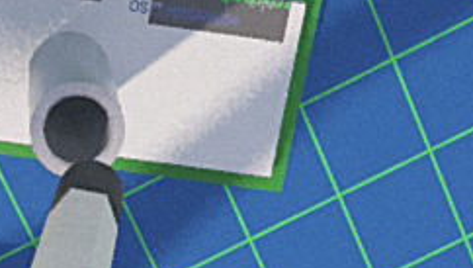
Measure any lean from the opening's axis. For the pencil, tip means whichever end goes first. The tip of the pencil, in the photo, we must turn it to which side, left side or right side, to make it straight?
left
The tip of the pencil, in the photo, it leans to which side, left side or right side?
right
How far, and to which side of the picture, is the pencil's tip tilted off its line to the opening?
6° to the right
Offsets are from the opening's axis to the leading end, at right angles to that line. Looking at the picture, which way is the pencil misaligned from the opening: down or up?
Up
